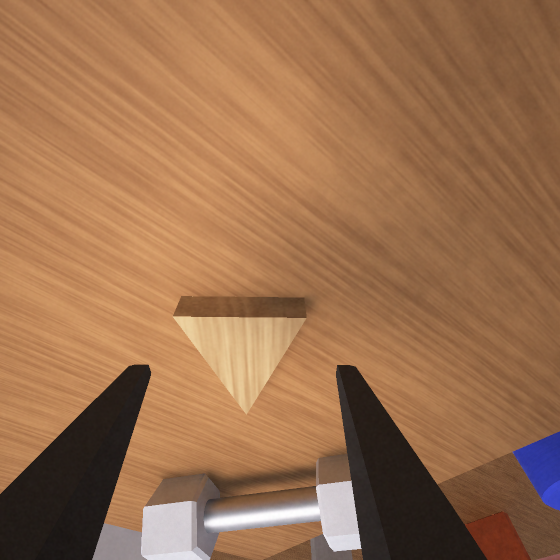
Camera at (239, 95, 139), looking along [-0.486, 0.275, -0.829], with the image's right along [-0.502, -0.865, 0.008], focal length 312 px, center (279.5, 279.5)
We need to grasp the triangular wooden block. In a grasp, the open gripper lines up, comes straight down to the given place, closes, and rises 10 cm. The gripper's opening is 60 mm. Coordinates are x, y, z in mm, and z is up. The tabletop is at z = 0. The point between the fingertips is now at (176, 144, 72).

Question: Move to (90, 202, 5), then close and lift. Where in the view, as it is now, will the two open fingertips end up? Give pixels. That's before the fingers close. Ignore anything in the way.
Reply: (208, 392) and (295, 392)

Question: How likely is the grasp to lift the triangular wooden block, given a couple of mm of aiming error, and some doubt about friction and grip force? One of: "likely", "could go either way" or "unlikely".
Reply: likely

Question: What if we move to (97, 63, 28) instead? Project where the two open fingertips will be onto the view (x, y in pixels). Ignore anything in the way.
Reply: (418, 331) and (539, 332)

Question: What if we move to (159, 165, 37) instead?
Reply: (167, 343) and (298, 344)

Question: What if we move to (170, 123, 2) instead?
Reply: (237, 249) and (357, 250)

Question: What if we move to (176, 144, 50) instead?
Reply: (169, 322) and (327, 323)

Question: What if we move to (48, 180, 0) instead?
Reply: (267, 407) and (348, 407)

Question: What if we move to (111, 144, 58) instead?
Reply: (259, 425) and (389, 425)

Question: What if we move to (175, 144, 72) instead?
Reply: (152, 370) and (337, 370)

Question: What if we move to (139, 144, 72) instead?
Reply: (218, 424) and (376, 424)
